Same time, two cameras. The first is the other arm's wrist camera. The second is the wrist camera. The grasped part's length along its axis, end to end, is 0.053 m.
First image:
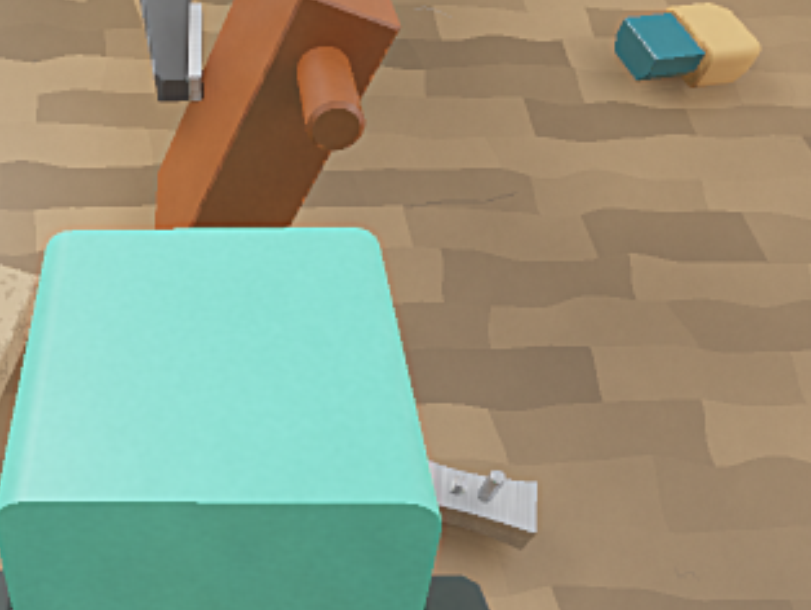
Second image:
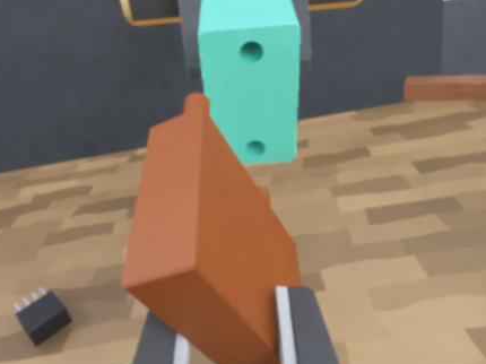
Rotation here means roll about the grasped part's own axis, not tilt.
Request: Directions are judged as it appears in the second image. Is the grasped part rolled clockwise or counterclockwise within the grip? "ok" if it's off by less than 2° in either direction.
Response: counterclockwise
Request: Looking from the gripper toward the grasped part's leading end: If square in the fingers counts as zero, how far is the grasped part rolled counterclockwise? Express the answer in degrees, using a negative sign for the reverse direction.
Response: 25
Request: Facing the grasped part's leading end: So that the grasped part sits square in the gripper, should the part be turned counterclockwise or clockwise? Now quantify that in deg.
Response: 25° counterclockwise
